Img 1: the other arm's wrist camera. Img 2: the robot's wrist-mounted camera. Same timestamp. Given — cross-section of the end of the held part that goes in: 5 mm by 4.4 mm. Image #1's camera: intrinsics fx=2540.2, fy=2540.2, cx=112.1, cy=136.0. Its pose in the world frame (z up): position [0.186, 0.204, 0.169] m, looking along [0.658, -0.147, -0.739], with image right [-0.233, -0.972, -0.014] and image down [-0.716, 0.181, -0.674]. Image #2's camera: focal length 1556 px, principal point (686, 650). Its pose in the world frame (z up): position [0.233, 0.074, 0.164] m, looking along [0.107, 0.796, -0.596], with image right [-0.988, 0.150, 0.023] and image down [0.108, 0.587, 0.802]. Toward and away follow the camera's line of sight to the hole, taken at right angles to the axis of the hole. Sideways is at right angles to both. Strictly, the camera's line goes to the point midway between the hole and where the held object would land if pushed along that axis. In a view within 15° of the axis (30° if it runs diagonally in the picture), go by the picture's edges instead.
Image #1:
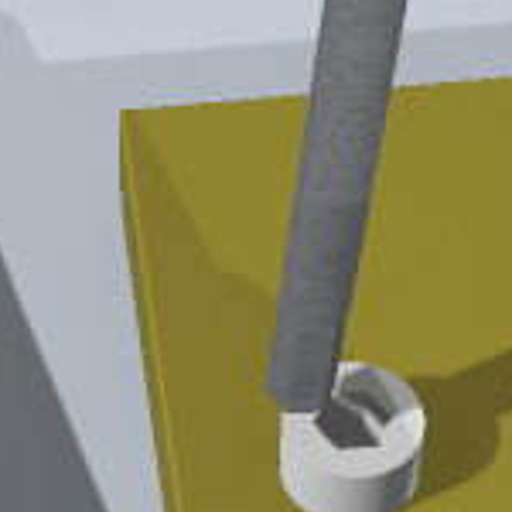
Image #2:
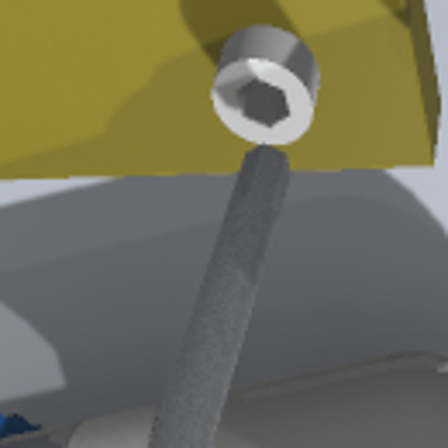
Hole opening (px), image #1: (353, 418)
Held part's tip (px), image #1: (299, 390)
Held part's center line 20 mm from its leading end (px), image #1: (331, 201)
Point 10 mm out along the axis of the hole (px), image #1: (361, 334)
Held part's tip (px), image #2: (268, 162)
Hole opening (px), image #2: (262, 103)
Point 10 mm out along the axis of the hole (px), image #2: (249, 161)
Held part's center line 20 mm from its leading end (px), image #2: (233, 276)
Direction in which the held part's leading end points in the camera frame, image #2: [0.00, -0.76, 0.65]
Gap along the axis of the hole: 4.4 mm
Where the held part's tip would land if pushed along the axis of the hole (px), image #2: (274, 137)
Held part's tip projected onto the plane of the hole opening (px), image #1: (297, 426)
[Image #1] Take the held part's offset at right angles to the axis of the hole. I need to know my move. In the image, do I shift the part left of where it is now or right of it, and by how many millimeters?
Right of it, 4.0 mm
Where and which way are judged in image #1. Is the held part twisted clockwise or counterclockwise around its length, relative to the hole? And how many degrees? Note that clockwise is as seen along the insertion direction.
1.2° clockwise
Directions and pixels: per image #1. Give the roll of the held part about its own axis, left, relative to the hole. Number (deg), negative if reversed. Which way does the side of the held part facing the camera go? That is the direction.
1.2
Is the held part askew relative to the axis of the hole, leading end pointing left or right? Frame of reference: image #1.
Left
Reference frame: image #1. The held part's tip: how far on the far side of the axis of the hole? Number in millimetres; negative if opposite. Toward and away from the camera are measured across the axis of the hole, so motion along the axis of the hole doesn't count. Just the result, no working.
-1.2
